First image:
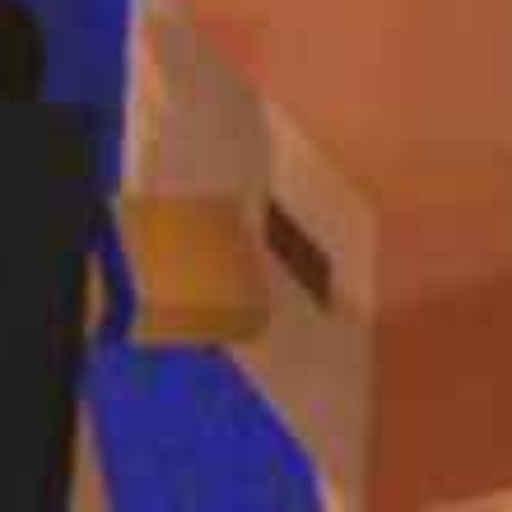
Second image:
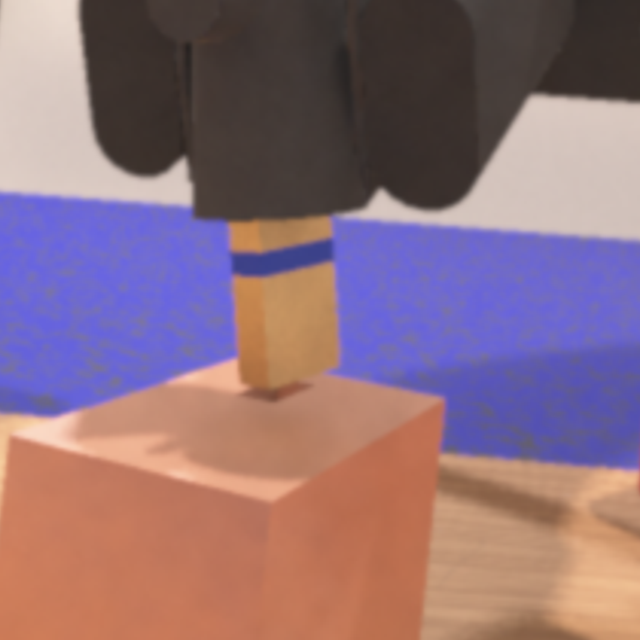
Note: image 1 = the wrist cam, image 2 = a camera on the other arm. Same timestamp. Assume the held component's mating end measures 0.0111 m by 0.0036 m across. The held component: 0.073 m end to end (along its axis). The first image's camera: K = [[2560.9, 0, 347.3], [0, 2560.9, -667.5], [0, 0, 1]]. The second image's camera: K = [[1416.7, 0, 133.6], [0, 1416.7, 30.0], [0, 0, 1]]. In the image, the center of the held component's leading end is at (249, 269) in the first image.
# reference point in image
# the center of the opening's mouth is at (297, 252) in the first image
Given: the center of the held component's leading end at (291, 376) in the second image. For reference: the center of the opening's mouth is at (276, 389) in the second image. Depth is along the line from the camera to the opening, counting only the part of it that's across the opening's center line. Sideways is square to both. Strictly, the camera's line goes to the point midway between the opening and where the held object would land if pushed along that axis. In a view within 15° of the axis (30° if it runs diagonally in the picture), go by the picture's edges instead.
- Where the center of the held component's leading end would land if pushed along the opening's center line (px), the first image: (277, 264)
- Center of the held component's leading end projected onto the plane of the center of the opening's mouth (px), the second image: (288, 400)
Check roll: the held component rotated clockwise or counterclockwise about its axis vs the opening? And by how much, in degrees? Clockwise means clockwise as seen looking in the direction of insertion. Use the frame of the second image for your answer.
17° clockwise
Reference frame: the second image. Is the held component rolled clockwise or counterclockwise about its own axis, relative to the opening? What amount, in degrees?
17° clockwise
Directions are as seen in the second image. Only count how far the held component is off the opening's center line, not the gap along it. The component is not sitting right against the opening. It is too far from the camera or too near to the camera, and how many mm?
Too near to the camera, by 3.9 mm.
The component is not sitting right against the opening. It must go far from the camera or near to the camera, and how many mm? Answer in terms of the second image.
Far from the camera, by 3.9 mm.
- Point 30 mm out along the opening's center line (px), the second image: (309, 86)
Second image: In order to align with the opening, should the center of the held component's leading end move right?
No
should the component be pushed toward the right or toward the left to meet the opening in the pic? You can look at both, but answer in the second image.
toward the left
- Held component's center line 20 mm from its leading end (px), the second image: (277, 167)
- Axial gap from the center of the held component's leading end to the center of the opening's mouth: 2.3 mm
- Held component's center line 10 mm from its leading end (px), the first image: (119, 265)
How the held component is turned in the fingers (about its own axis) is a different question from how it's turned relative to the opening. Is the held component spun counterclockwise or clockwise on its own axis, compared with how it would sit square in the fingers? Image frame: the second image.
Clockwise
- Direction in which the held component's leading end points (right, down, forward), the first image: [0.92, 0.16, 0.37]
